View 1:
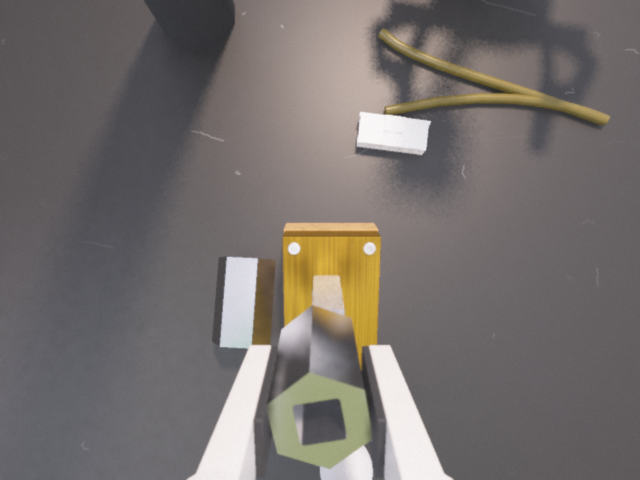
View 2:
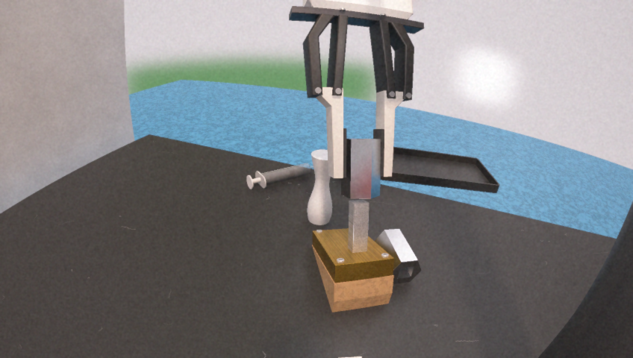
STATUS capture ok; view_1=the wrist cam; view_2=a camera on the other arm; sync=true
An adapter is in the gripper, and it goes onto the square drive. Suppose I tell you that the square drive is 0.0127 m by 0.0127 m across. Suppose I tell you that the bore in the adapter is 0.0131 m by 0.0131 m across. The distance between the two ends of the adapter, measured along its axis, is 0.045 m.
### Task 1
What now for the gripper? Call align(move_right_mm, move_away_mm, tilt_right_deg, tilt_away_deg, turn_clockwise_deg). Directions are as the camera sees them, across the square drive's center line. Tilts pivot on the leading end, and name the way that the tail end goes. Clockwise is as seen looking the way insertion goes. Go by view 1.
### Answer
align(3.2, -5.5, 0, 0, 10)
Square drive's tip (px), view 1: [328, 324]
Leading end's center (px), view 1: [320, 341]
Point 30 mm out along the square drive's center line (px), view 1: [329, 366]
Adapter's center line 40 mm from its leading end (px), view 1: [320, 410]
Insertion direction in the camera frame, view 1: [0.00, -0.23, 0.97]
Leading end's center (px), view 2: [360, 195]
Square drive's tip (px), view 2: [359, 201]
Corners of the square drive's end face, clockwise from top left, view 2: [348, 200], [363, 199], [369, 203], [353, 204]
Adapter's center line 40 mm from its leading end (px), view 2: [361, 145]
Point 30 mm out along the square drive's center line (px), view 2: [359, 163]
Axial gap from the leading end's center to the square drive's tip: 3.7 mm
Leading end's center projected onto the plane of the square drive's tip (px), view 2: [360, 200]
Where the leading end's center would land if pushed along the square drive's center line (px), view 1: [320, 337]
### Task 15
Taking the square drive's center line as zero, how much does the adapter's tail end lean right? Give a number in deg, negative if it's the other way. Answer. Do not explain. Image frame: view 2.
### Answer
0
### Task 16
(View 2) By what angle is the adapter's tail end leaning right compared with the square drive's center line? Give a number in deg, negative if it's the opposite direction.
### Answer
0
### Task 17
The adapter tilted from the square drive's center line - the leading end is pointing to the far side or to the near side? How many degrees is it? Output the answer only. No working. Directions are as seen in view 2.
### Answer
0°
